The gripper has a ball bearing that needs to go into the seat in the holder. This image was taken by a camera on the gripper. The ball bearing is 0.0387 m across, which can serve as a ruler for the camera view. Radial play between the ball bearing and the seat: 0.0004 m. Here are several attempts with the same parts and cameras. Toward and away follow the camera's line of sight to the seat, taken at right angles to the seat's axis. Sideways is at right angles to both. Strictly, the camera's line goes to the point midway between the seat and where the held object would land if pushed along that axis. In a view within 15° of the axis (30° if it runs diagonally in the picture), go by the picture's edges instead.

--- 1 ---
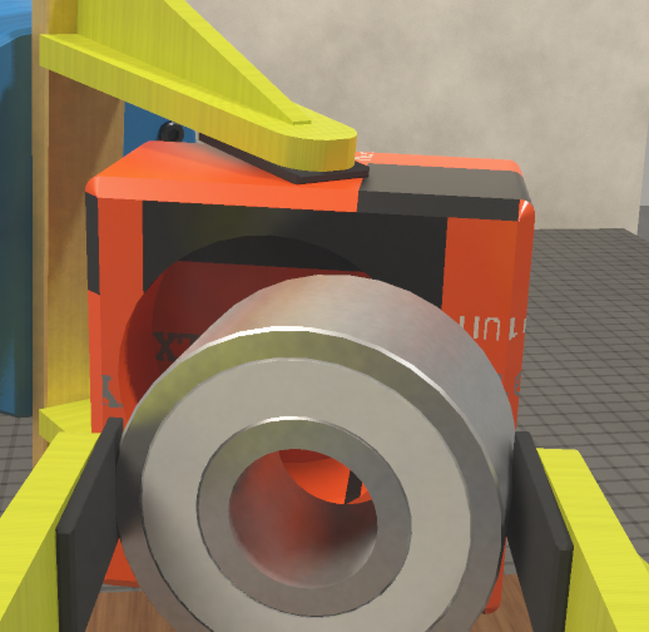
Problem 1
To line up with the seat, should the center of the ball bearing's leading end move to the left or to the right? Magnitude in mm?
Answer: 10 mm left

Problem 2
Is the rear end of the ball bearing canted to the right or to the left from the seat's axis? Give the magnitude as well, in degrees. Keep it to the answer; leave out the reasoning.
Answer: 6° left
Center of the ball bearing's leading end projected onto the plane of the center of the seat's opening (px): (355, 373)
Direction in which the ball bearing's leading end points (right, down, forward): [0.19, -0.29, 0.94]

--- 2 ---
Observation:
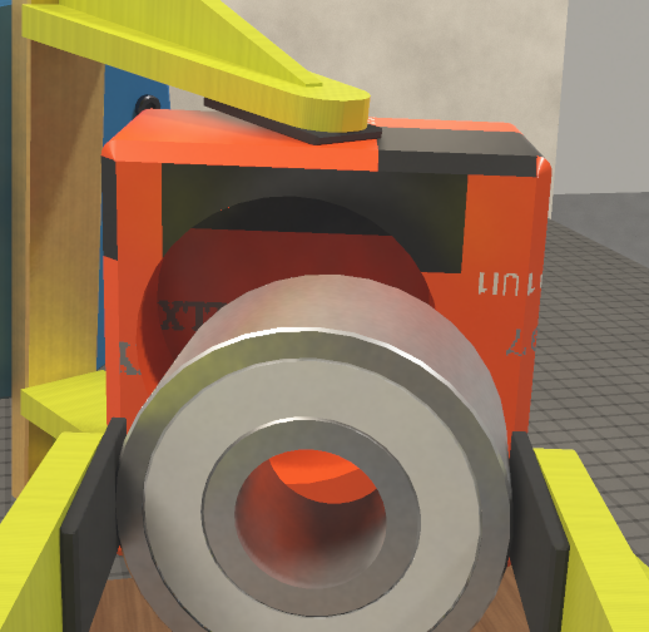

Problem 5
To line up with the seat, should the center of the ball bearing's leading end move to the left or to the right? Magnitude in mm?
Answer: 6 mm left

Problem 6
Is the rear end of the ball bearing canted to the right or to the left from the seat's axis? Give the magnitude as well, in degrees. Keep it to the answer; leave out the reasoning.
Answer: 6° left
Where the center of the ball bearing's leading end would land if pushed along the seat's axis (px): (332, 365)
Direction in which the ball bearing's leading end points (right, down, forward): [0.10, -0.29, 0.95]

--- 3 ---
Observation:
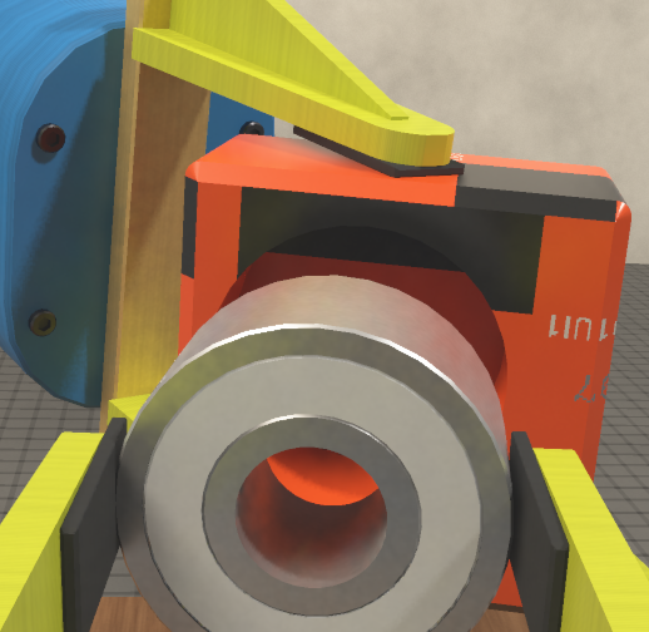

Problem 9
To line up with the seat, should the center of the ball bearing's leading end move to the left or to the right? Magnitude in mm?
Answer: 0 mm

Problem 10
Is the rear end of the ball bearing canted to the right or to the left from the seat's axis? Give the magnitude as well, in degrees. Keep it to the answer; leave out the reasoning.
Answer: 2° right
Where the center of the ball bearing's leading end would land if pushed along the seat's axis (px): (354, 374)
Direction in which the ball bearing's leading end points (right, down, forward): [0.09, -0.27, 0.96]

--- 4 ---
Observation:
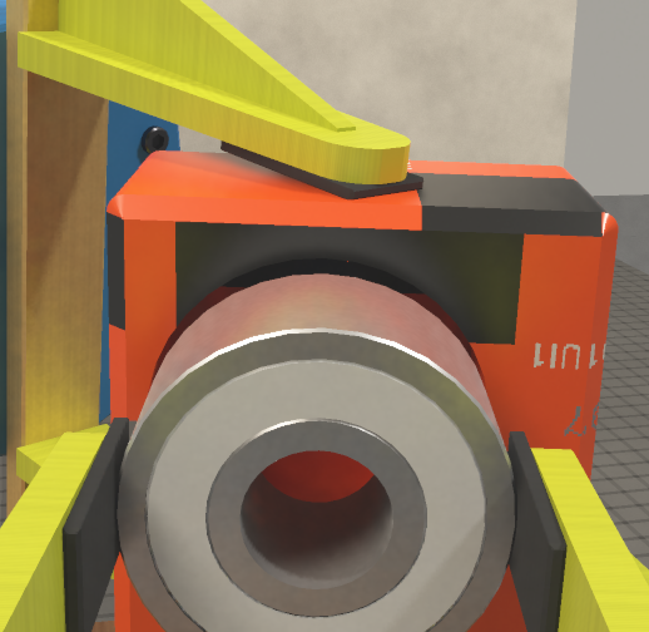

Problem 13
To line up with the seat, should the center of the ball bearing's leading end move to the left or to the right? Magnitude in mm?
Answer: 0 mm

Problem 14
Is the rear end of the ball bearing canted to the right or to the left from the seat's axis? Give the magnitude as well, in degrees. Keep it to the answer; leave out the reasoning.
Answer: 0°
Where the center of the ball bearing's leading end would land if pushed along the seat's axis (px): (319, 424)
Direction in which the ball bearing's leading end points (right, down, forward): [-0.01, -0.30, 0.95]

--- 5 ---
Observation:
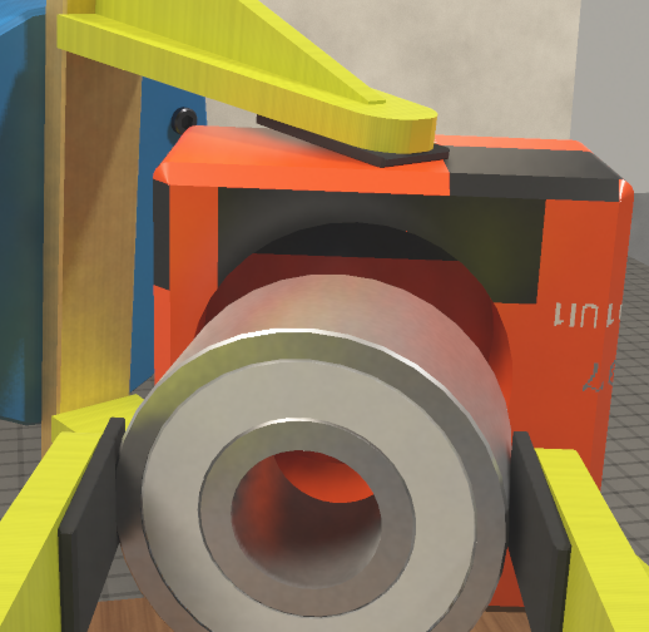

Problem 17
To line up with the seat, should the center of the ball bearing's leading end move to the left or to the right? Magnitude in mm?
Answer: 2 mm right

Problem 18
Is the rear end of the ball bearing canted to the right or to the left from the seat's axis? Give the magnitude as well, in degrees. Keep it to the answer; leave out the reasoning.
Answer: 9° left
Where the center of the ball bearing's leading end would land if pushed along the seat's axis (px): (336, 394)
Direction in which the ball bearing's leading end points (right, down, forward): [0.15, -0.30, 0.94]

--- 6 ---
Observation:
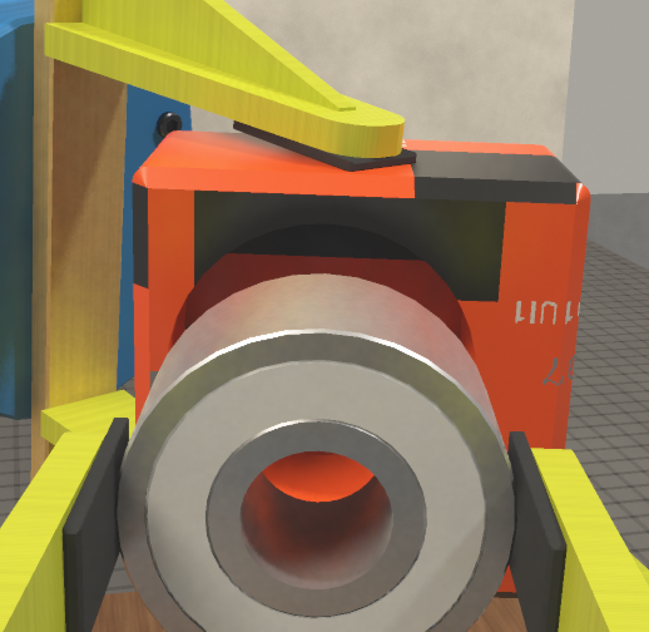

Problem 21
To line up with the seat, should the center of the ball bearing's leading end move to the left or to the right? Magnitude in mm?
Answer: 0 mm

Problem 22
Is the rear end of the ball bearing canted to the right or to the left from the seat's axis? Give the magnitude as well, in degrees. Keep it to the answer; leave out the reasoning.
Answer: 0°
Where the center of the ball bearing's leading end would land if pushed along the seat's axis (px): (321, 374)
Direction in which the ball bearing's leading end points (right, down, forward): [-0.01, -0.30, 0.95]

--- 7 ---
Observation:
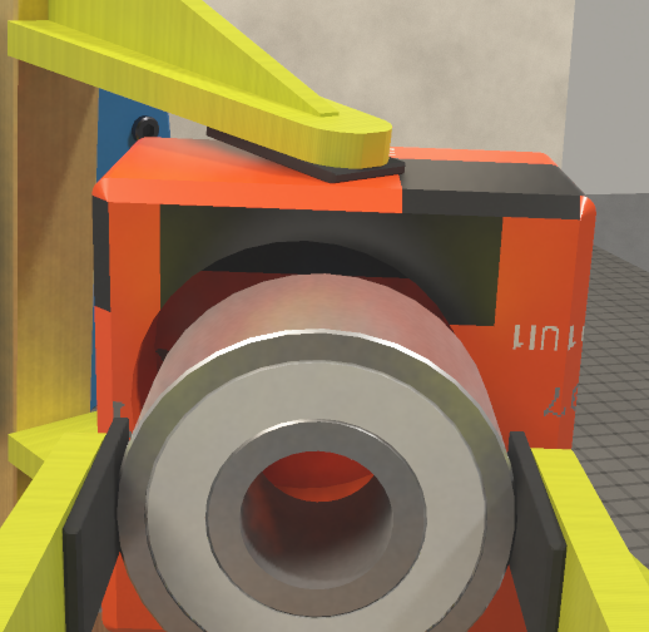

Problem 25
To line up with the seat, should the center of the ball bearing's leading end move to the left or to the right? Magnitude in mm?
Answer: 2 mm left

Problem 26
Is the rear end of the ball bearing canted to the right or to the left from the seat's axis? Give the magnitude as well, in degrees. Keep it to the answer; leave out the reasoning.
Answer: 0°
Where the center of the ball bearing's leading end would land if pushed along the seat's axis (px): (320, 415)
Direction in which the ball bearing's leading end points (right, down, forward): [-0.01, -0.30, 0.95]

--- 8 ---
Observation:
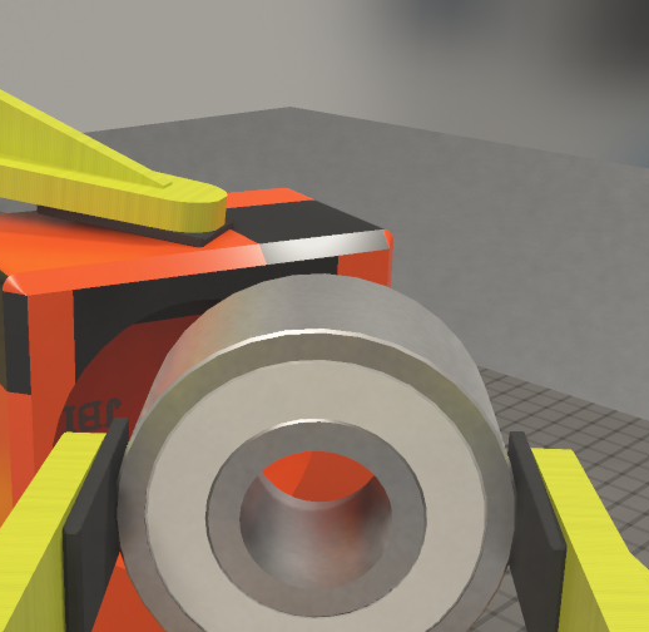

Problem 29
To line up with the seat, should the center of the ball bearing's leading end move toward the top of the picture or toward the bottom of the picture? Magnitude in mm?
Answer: 9 mm down

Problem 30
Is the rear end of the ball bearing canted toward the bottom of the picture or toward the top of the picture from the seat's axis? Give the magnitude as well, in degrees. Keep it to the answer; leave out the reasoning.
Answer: 21° down
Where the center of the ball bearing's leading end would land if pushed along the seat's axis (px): (195, 352)
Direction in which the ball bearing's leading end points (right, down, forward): [-0.01, -0.30, 0.95]
